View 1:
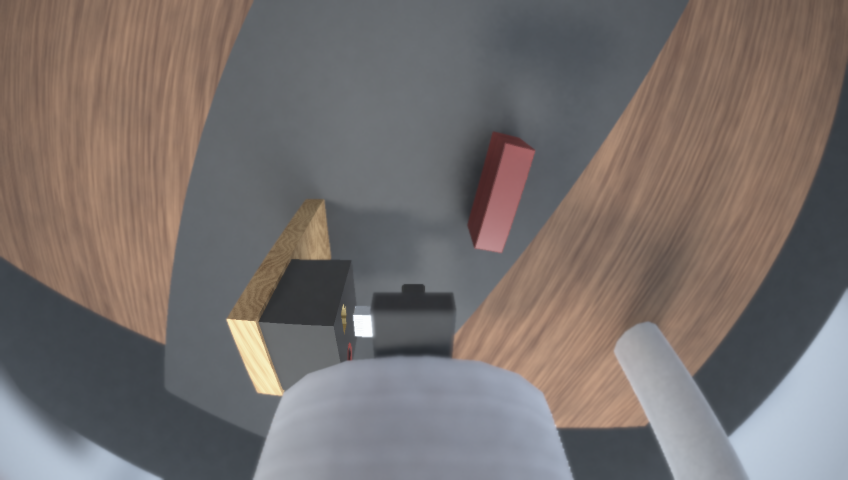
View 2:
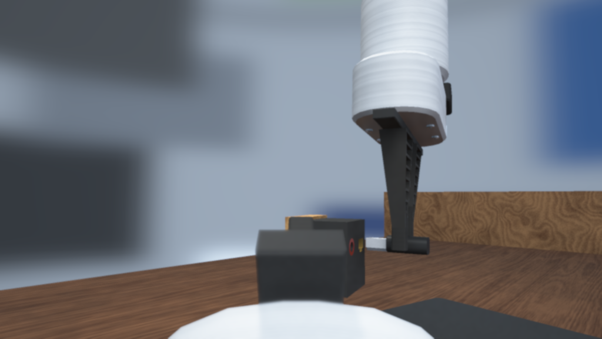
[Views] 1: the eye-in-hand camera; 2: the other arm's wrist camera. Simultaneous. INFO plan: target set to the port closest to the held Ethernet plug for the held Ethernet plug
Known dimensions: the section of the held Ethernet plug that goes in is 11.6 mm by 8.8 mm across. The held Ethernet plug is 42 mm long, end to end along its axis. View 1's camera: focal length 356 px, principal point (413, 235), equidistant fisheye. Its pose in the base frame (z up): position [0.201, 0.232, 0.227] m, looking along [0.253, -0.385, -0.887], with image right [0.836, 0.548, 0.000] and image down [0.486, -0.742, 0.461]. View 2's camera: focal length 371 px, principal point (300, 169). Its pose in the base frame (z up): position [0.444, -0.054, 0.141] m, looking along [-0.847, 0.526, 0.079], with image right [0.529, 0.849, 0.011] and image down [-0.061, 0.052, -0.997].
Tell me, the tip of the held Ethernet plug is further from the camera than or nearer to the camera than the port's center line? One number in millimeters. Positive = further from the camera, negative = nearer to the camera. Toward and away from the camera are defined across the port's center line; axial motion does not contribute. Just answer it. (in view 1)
-1.0
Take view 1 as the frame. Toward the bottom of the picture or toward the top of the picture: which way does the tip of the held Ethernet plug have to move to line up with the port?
up
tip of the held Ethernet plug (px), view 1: (355, 320)
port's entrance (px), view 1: (343, 319)
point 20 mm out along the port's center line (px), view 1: (389, 320)
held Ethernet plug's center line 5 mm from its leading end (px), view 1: (366, 321)
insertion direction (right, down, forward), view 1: [-1.00, 0.00, 0.00]
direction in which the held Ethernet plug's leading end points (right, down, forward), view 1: [-1.00, -0.02, -0.01]
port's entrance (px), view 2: (360, 243)
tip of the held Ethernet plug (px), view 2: (367, 242)
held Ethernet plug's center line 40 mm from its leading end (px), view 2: (424, 245)
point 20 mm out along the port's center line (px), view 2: (388, 245)
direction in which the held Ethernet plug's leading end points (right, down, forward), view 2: [-0.90, 0.02, 0.44]
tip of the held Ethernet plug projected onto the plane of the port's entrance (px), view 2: (360, 241)
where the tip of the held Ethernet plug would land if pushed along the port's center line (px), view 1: (343, 320)
